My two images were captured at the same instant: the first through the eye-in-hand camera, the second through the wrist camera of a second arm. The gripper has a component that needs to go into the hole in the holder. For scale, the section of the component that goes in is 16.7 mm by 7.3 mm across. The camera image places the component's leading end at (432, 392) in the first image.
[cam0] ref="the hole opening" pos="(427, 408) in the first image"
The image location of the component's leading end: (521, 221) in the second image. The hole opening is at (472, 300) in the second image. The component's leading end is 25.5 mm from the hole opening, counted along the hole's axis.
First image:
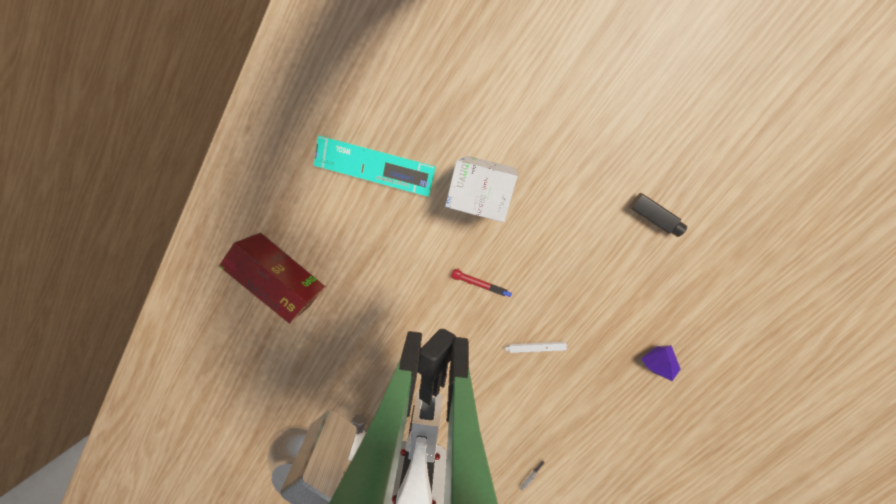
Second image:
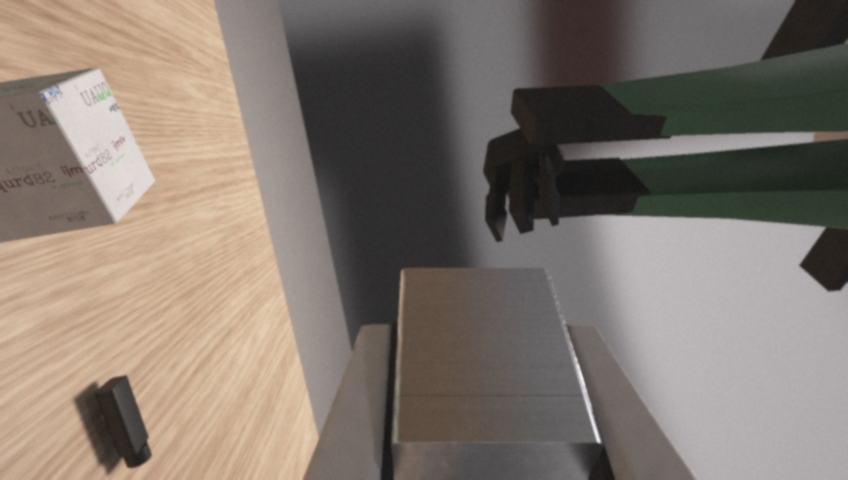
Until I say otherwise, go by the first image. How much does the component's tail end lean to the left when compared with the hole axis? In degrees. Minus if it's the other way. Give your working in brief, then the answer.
Leading end at (432, 392)
30 mm back along its center line: (436, 355)
If it were straight, that would be at (437, 348)
The difference has a component of 0.0 px to the right
At about 1.97 px/mm, that's 0.0 / 1.97 = 0.0 mm
Its tail end leans asin(0.0 / 30) = 0° that way
=> 0
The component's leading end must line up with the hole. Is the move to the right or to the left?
left
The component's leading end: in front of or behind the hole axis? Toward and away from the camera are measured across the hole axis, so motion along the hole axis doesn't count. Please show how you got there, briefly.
The first image: leading end at (432, 392), hole at (427, 408)
The second image: leading end at (521, 221), hole at (472, 300)
Let g be the gap along the axis, d the offset away from the first image's camera, and s the offset to the right in the first image
s ≈ 1.4 mm
In the first image it looks 8.2 mm out along the axis: 0.69 g + 0.72 d = 8.2
In the second image it looks 13.0 mm across the axis (right is positive): -0.99 d - 0.15 s = 13.0
Solving: g = 25.8 mm, d = -13.3 mm
=> in front
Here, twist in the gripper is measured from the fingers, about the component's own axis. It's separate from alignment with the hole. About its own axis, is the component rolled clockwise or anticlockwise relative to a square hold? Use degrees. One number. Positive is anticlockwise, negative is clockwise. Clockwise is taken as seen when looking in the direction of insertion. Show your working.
Across its leading end, its midline runs from (426, 388) to (437, 395)
Square in the fingers, that would run from (425, 391) to (438, 393)
So it's rolled about 29° clockwise
=> -29
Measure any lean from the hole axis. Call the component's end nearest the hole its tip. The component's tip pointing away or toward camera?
away
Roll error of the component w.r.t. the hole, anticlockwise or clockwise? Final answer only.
clockwise
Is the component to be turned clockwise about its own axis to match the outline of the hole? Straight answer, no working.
no
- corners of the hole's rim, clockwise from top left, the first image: (422, 395), (436, 397), (433, 420), (418, 419)
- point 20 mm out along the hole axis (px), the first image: (430, 382)
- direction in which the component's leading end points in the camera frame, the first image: [-0.10, 0.81, 0.57]
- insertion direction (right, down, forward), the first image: [-0.11, 0.90, 0.41]
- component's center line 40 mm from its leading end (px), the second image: (523, 142)
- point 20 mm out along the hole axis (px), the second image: (464, 232)
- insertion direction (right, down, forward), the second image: [0.00, 0.63, -0.78]
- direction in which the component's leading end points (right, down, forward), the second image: [-0.19, 0.62, -0.77]
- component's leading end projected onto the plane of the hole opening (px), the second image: (544, 305)
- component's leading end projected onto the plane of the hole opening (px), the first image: (427, 426)
